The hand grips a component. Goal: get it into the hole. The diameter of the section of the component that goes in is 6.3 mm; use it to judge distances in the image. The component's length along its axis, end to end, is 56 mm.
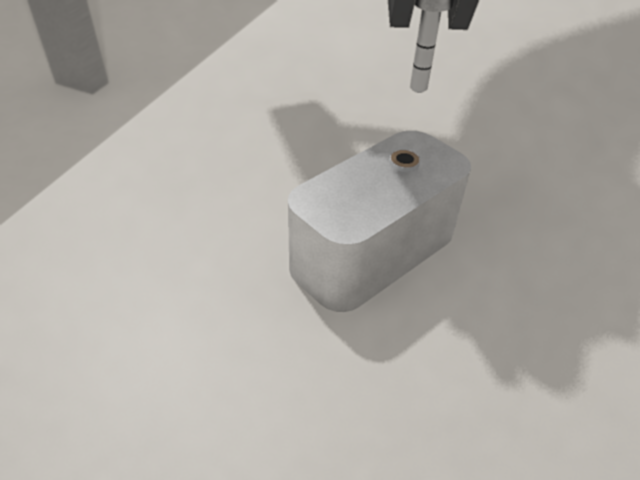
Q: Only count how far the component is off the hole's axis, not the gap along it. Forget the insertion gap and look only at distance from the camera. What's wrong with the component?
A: Too far from the camera.
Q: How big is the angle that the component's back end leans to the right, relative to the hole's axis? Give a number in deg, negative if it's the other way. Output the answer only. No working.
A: 0
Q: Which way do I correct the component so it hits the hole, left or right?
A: left
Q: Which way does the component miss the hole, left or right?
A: right
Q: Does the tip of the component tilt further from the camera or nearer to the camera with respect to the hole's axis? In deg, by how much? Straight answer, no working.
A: 0°
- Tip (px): (418, 89)
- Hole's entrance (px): (405, 158)
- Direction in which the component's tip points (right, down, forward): [-0.02, 0.70, 0.72]
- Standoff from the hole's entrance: 29.0 mm
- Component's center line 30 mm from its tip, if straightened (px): (432, 3)
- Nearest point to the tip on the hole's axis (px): (416, 91)
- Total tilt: 0°
